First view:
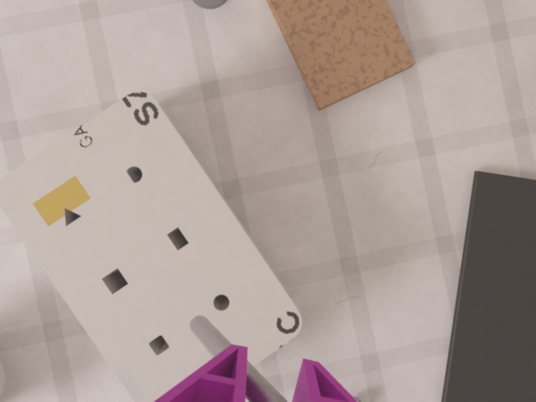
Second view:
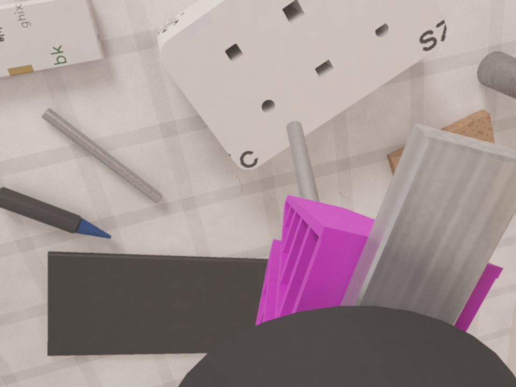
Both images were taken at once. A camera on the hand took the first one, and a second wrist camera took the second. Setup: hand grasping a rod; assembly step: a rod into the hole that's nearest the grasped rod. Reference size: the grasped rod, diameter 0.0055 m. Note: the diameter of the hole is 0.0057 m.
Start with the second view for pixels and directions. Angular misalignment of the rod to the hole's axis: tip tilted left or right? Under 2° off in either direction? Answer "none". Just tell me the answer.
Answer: Right

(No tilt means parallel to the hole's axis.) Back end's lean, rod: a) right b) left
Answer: b

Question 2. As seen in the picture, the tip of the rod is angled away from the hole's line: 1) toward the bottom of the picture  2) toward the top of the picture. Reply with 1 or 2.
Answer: 2

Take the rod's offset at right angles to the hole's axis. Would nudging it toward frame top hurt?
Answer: Yes

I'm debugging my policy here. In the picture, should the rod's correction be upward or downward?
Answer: Downward
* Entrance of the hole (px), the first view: (221,302)
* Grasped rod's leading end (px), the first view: (199,324)
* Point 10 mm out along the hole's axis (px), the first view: (220,308)
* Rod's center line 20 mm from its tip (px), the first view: (220,348)
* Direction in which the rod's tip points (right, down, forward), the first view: [-0.38, -0.09, 0.92]
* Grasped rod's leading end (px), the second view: (293,126)
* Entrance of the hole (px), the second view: (268,106)
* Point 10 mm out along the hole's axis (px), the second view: (274,114)
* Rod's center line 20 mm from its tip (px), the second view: (302,167)
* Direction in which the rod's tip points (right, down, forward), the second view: [-0.09, -0.75, 0.66]
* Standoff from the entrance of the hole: 36.2 mm
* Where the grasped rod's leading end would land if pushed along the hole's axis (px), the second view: (269,94)
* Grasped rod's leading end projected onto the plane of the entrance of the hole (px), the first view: (207,301)
